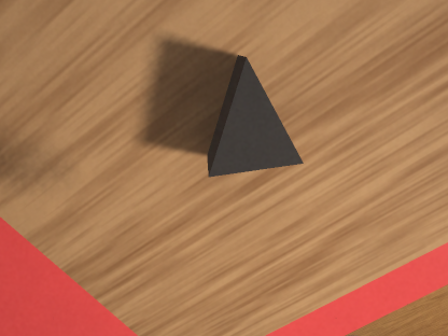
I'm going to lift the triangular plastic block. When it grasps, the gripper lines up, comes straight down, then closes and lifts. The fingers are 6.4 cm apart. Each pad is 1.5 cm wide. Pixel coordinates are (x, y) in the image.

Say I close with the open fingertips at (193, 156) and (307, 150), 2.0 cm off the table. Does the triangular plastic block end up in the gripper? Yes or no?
Yes
